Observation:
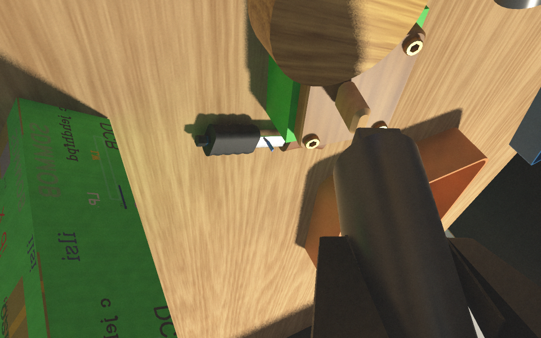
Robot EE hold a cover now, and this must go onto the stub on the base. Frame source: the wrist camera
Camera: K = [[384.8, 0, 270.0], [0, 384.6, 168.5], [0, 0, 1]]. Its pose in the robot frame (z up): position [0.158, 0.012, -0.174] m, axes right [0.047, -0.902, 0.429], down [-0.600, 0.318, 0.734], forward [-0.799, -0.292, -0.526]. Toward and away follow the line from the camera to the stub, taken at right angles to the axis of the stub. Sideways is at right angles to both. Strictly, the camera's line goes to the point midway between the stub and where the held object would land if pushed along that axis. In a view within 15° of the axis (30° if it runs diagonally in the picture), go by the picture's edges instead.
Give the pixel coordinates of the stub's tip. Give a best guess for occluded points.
(361, 124)
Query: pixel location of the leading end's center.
(370, 148)
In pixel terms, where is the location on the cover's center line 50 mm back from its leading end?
(402, 293)
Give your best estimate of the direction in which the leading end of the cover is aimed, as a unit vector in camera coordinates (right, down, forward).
[-0.01, -0.80, 0.60]
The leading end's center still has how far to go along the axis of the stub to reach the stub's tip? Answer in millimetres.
11.2 mm
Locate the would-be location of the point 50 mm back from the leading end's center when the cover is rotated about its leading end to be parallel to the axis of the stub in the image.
(448, 286)
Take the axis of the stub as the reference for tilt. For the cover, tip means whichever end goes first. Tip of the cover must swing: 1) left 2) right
1
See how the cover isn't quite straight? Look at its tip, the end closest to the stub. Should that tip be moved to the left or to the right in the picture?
Left
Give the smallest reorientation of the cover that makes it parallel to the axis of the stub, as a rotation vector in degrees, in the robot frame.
[15, 0, 0]
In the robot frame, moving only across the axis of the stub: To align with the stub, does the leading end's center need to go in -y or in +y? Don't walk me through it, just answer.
-y
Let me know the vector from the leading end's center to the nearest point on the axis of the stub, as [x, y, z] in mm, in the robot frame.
[-0.3, -1.8, 0.3]
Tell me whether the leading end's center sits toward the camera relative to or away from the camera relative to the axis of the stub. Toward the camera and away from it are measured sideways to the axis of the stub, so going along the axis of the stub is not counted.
Toward
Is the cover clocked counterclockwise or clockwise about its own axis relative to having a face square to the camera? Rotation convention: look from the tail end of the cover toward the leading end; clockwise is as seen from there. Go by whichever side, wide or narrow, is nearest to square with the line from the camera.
Clockwise
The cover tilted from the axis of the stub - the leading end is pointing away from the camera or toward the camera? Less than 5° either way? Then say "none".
Away
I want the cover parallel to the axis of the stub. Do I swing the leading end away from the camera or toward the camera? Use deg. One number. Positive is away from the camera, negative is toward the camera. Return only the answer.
-8
